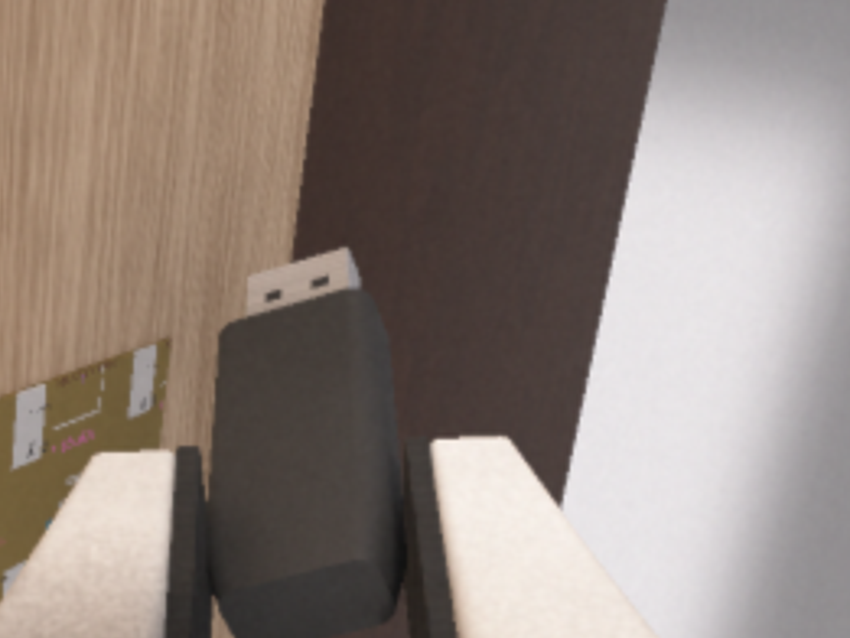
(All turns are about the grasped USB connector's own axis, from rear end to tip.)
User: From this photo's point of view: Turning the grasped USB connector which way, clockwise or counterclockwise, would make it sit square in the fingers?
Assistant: Clockwise
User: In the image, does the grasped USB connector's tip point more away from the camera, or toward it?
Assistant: Away
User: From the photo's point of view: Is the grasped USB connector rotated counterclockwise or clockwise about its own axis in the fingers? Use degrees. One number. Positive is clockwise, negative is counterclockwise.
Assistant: -18
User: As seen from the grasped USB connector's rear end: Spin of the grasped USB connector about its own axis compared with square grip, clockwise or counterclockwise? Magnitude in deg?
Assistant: 18° counterclockwise
